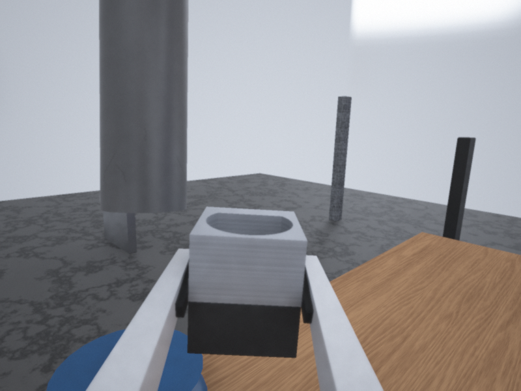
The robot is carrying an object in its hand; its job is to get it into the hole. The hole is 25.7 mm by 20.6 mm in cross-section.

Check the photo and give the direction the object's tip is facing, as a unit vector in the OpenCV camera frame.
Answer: [-0.02, 1.00, 0.06]
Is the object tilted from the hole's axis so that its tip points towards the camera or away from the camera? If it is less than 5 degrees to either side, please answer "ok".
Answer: Towards
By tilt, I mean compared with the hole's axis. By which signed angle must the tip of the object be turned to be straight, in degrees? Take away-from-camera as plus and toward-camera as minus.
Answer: +9°
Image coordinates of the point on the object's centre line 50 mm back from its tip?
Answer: (145, 31)
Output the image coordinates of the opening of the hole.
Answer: (249, 221)
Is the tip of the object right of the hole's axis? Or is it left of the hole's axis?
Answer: Left
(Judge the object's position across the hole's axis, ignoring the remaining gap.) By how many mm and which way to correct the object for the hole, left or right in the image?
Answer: 30.3 mm right
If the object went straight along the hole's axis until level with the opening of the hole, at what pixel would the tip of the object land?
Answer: (145, 216)
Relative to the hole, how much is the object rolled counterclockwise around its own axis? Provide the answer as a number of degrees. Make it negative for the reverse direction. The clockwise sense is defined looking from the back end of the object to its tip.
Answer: 21
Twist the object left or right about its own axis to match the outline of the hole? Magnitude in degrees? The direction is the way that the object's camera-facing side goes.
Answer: Left, 21 degrees
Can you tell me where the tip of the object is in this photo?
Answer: (145, 208)
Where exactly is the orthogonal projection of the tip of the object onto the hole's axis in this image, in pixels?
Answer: (250, 213)
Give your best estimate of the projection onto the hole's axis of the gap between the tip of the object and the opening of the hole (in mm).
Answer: 2.3 mm
